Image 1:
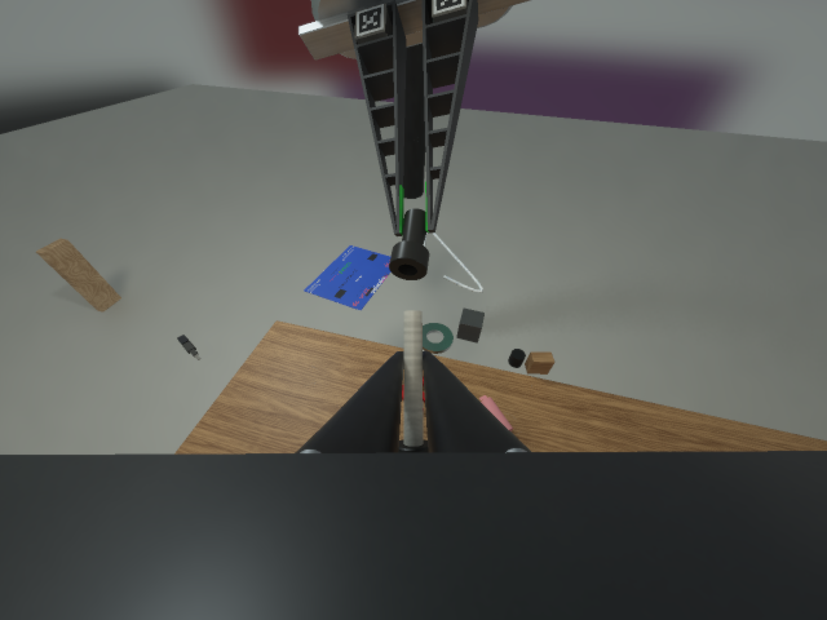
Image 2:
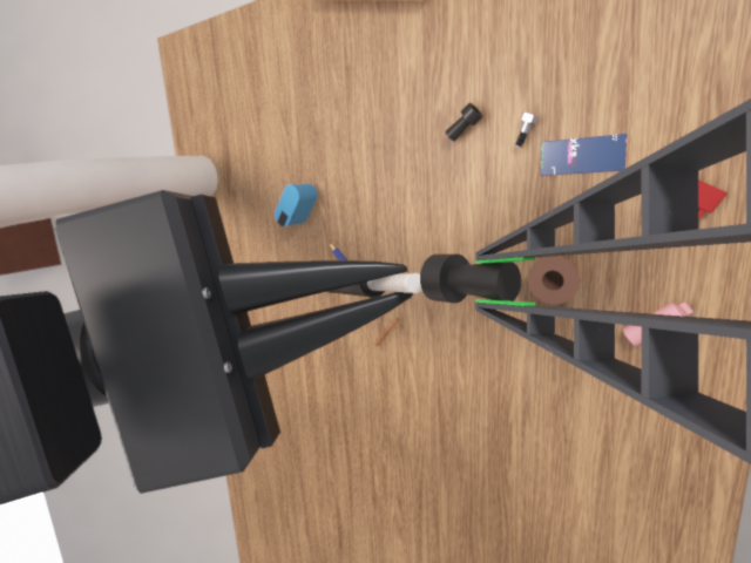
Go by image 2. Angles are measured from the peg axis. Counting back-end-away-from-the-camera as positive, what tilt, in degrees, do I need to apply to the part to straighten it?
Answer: -20 degrees
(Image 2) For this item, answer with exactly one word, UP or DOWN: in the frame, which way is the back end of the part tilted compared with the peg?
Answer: DOWN
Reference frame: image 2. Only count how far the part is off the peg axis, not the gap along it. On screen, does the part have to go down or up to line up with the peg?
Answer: Down
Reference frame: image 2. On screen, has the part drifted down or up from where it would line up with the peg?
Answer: Up
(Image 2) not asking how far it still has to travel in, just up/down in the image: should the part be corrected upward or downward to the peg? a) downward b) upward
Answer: a
